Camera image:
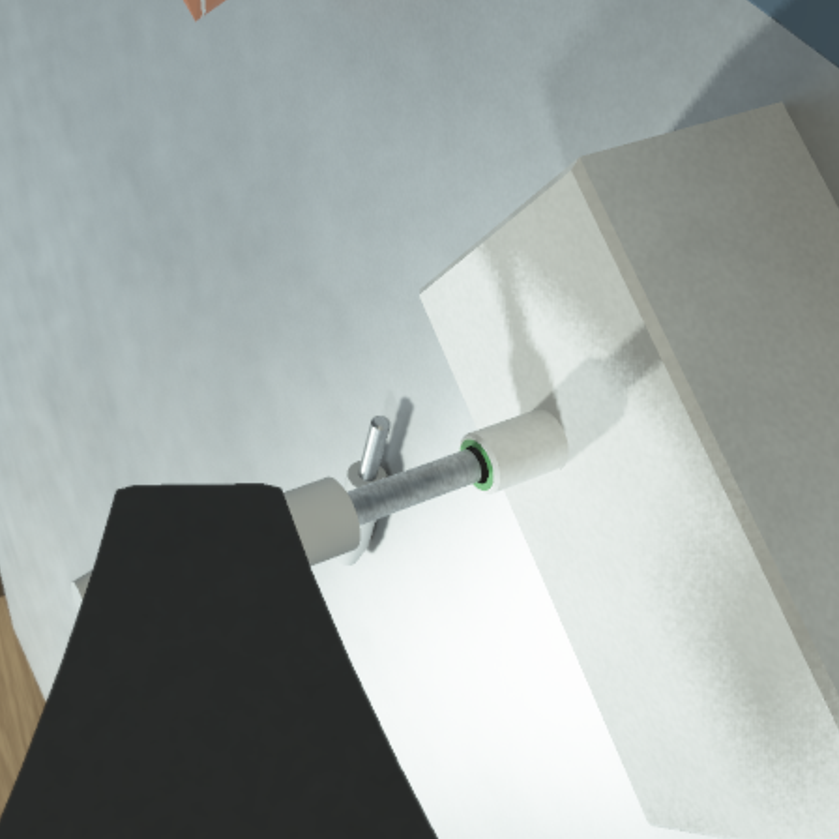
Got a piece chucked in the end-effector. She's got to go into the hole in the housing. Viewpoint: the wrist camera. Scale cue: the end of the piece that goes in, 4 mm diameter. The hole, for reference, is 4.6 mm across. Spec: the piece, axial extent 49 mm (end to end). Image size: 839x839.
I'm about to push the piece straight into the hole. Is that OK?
Yes. It's lined up and straight, so push it straight in.
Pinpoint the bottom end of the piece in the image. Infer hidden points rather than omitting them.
(474, 464)
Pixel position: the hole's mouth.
(476, 464)
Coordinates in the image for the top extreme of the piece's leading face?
(470, 453)
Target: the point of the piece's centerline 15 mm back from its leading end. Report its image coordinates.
(363, 505)
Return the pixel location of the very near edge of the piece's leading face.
(480, 462)
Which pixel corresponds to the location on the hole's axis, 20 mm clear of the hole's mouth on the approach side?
(325, 519)
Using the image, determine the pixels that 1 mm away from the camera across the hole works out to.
4.5
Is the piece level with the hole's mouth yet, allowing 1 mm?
Yes
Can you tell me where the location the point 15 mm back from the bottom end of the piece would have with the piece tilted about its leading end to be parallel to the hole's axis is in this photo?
(363, 505)
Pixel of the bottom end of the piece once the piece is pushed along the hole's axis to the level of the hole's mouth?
(475, 464)
